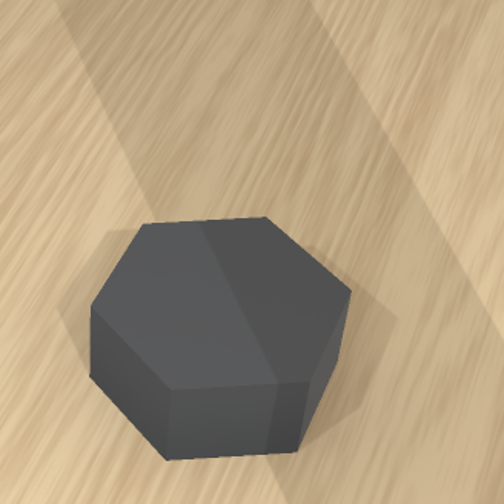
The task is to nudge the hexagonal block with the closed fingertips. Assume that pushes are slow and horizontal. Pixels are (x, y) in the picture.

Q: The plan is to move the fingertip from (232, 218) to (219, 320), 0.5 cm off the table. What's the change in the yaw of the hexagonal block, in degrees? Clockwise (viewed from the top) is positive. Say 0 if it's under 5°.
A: 0

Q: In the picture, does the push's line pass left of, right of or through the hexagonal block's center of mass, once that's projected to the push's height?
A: Through it

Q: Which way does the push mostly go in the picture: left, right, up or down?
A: down
